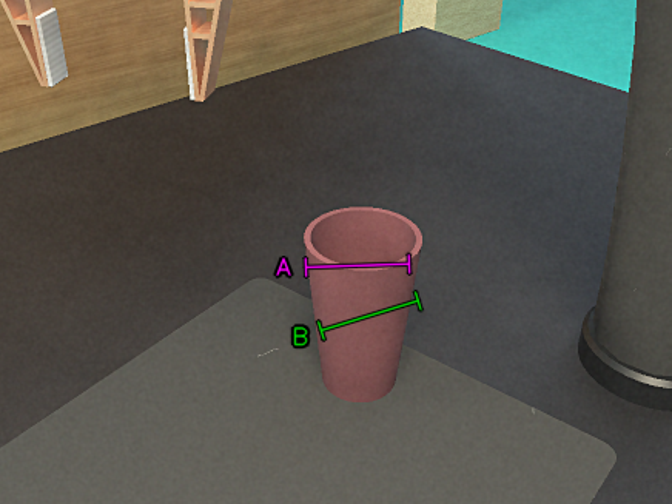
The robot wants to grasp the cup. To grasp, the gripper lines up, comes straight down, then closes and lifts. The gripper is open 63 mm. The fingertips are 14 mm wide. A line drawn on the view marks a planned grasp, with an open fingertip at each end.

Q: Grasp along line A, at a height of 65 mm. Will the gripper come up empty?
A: Yes.
